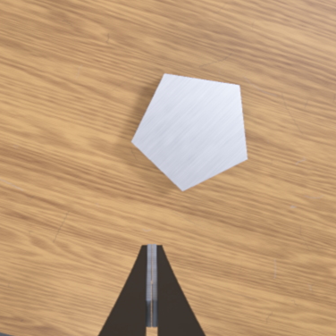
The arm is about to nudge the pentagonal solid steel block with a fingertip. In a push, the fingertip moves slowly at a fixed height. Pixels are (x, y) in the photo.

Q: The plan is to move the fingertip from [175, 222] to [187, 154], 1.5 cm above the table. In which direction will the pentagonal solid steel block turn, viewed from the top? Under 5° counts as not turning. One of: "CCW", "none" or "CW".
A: none
